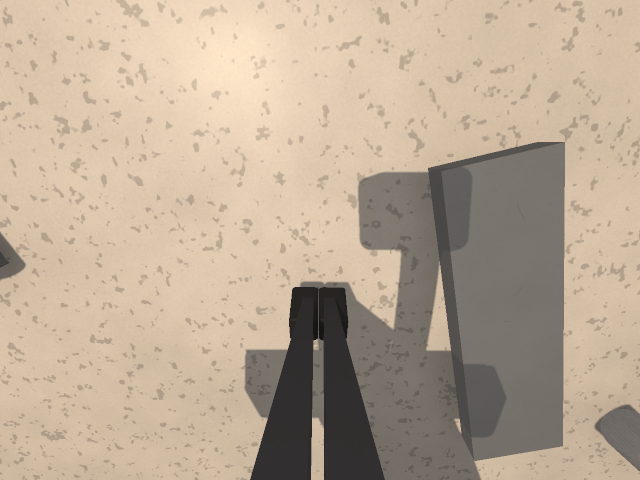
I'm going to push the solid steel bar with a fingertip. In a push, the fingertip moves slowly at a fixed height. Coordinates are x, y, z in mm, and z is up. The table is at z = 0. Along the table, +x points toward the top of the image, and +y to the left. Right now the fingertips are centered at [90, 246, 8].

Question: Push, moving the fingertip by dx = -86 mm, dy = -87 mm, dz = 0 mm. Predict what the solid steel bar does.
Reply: It slides, and turns counterclockwise by about 15° (seen from above).

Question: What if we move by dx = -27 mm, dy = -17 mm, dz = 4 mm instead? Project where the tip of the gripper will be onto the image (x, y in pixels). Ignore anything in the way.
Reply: [360, 361]

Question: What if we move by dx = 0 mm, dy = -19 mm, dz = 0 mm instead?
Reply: [367, 296]

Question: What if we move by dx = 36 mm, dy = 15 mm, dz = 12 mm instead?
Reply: [268, 213]

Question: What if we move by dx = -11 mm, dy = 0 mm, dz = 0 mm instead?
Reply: [318, 321]

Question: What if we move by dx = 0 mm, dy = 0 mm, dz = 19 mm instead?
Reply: [318, 325]
